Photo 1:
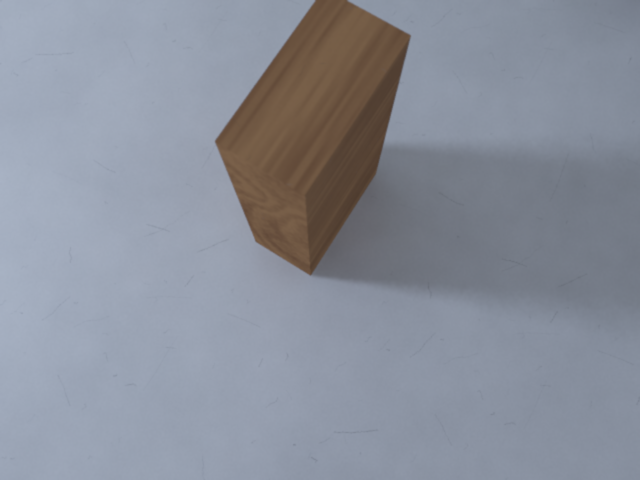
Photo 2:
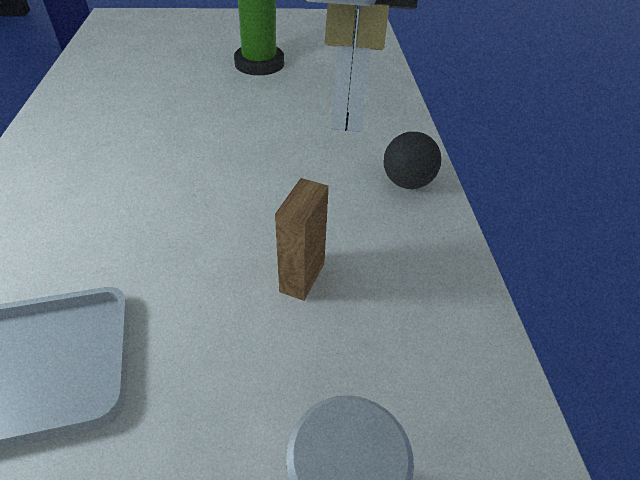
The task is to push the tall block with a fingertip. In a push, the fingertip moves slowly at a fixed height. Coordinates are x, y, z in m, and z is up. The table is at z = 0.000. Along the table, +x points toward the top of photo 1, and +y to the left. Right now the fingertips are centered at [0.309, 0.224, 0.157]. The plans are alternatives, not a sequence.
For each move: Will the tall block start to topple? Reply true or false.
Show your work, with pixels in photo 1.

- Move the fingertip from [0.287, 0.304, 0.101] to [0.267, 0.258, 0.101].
Center of mass: [316, 161]
Path: [198, 60] to [353, 123]
The push is 0.101 m up, and the edge of the base is 0.015 m past the center of mass.
Tipping takes table friction over about 0.1, and most tables have more.
Answer: true

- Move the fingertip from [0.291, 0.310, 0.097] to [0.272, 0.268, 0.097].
Center of mass: [316, 161]
Path: [182, 56] to [320, 113]
The push is 0.097 m up, and the edge of the base is 0.015 m past the center of mass.
Tipping takes table friction over about 0.2, and most tables have more.
Answer: true
